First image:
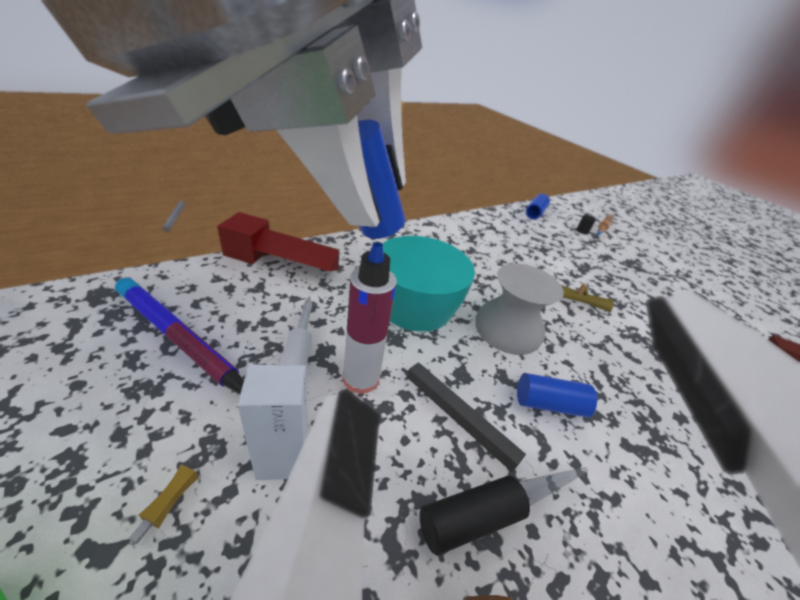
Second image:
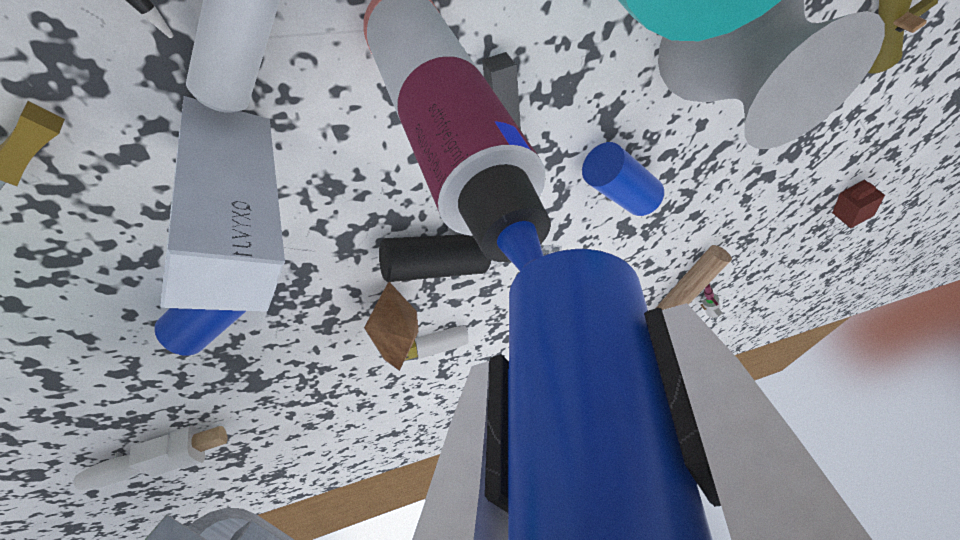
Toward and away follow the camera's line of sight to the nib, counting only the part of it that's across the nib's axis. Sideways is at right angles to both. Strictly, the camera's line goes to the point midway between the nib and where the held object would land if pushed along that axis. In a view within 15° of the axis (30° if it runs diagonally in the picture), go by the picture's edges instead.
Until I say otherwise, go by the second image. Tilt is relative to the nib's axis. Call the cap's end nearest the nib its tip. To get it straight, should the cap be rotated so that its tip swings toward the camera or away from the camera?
Toward the camera
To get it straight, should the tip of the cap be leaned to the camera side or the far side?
Lean it 15.7° to the camera side.
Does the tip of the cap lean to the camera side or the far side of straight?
It leans to the far side, by 15.7°.
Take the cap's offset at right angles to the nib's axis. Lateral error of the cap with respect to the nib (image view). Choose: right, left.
Right
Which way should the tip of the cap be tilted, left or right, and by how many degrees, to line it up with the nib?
Left, 17.3 degrees
